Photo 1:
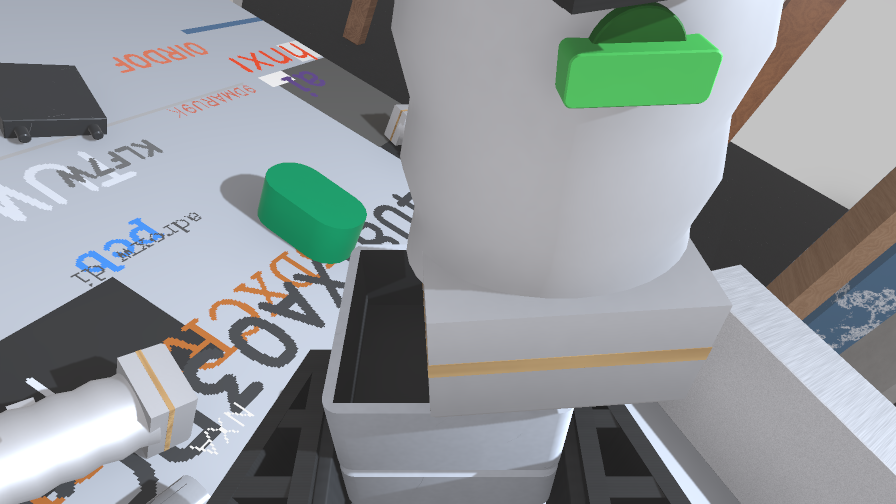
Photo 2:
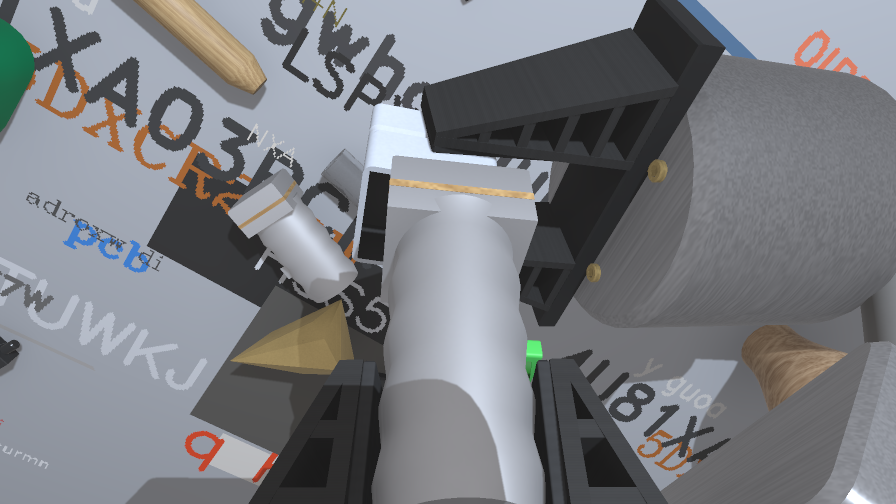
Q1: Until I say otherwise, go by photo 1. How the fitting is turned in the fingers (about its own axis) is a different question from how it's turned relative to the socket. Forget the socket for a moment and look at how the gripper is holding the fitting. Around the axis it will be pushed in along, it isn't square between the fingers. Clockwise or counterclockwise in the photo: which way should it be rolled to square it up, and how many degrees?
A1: counterclockwise, 9 degrees
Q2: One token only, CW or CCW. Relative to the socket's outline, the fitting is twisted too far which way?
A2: CCW
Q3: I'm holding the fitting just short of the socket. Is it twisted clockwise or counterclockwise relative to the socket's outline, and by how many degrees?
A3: Counterclockwise, 5 degrees.
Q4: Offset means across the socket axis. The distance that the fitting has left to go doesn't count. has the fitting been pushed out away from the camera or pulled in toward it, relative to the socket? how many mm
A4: pulled in toward the camera, 3 mm
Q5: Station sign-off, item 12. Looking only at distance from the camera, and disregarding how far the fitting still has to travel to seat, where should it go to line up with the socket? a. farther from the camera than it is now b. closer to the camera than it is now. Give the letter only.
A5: a
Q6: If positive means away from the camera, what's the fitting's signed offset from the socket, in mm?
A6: -3 mm
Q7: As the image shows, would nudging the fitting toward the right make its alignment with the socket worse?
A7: Yes
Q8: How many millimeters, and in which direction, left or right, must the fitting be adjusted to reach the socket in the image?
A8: 10 mm, left
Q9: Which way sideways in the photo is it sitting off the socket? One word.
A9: right
